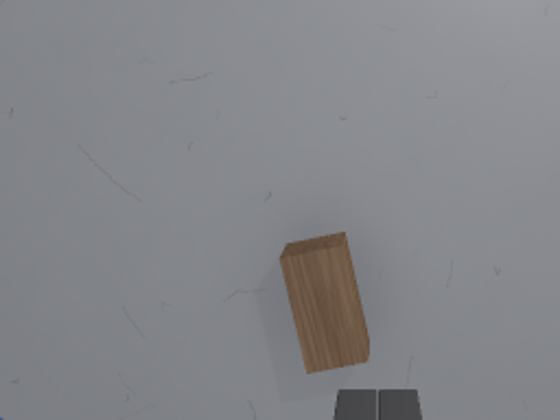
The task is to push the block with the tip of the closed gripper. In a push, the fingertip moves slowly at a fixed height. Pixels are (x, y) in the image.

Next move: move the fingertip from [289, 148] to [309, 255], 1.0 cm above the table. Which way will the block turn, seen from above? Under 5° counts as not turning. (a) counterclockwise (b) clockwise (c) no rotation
c
